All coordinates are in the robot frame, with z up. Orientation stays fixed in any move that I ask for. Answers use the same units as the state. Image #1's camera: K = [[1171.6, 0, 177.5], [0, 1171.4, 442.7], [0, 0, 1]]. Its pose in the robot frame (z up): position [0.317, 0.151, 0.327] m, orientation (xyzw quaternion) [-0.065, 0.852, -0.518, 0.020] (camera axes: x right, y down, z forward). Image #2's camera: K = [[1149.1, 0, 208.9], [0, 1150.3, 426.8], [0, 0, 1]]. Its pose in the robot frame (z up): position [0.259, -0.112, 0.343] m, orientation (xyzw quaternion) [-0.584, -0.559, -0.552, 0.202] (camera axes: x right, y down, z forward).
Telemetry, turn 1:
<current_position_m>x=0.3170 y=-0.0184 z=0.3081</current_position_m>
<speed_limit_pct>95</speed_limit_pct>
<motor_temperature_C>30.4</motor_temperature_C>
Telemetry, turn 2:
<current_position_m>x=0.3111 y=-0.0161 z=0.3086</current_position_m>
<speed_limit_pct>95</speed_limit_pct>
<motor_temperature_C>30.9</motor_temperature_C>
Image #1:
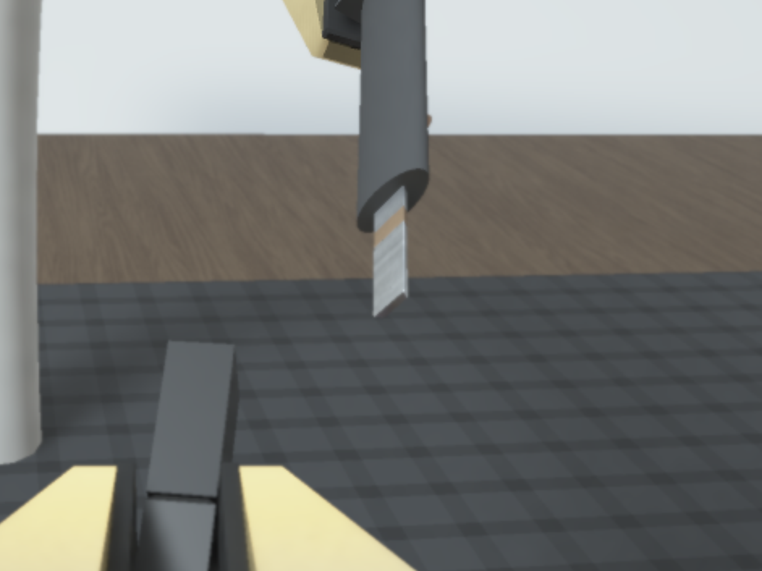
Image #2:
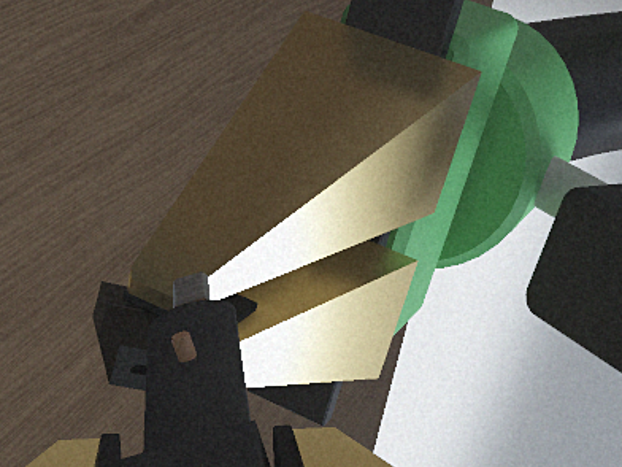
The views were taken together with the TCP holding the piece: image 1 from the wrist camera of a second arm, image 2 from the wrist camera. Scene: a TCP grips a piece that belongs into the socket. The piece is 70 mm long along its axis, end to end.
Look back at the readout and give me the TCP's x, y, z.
x=0.3111 y=-0.0161 z=0.3086
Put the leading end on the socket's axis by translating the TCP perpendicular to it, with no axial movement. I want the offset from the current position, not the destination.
x=0.0190 y=-0.0002 z=-0.0003
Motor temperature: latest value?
30.9 C
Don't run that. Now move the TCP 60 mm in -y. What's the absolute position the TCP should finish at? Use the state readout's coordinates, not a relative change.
x=0.3111 y=-0.0761 z=0.3086
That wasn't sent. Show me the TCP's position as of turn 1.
x=0.3170 y=-0.0184 z=0.3081
